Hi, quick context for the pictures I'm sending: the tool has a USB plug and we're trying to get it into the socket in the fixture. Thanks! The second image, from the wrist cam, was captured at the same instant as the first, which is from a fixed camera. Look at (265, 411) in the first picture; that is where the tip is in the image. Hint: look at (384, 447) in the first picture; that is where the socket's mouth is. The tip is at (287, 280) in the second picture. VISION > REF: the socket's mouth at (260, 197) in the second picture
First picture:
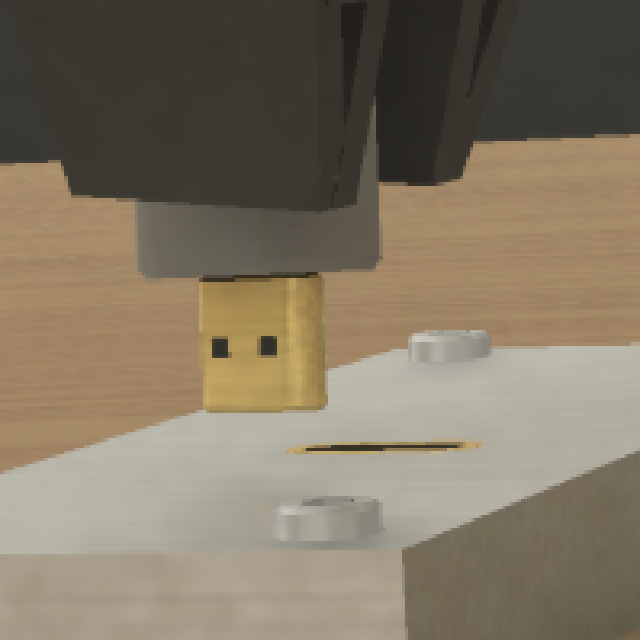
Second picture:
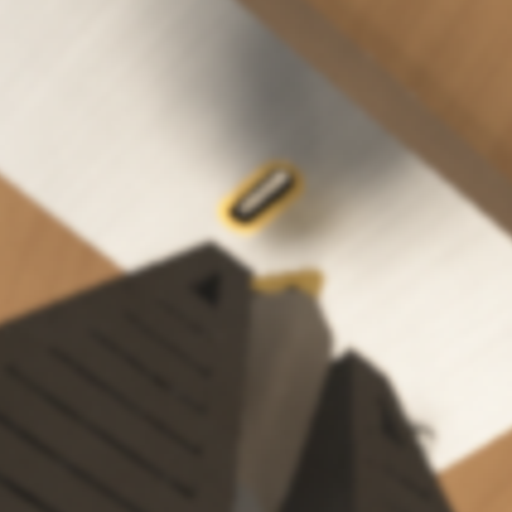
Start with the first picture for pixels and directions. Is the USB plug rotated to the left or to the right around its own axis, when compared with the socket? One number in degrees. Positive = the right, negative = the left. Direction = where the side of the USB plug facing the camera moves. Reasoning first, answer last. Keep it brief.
Across its tip, its midline runs from (246, 412) to (284, 410)
Matched to the socket, that would run from (256, 412) to (274, 410)
So it's rolled about 28° to the left
So: -28

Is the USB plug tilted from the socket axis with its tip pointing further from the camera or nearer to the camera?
nearer

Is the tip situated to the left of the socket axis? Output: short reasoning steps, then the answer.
Tip at (265, 411), socket at (384, 447)
Gap along the axis ≈ 2.8 mm
Pushed straight in, it lands at (268, 466)
Its miss has a component of 117.4 px to the left
Scale that way ≈ 19.52 px/mm
Offset = 117.4 / 19.52 = 6.0 mm
So: yes

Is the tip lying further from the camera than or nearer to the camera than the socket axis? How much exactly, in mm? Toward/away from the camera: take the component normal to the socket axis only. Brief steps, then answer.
The first picture: tip at (265, 411), socket at (384, 447)
The second picture: tip at (287, 280), socket at (260, 197)
Let g be the gap along the axis, d the offset away from the first picture's camera, and s the offset to the right in the first picture
s ≈ -6.0 mm
In the first picture it looks 2.2 mm out along the axis: 0.99 g + 0.11 d = 2.2
In the second picture it looks 5.0 mm across the axis (right is positive): -1.0 d + 0.09 s = 5.0
Solving: g = 2.8 mm, d = -5.5 mm
So: nearer, 5.5 mm

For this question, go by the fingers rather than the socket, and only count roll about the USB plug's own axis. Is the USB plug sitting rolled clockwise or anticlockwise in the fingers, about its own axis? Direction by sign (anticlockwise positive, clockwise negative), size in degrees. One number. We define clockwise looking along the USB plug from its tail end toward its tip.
-28
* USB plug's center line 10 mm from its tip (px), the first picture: (257, 216)
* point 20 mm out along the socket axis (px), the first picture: (365, 66)
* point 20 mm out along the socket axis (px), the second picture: (215, 337)
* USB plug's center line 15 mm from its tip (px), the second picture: (246, 381)
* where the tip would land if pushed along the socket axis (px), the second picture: (292, 262)

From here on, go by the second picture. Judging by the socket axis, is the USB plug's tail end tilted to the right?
no

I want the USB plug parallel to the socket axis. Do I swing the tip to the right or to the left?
left
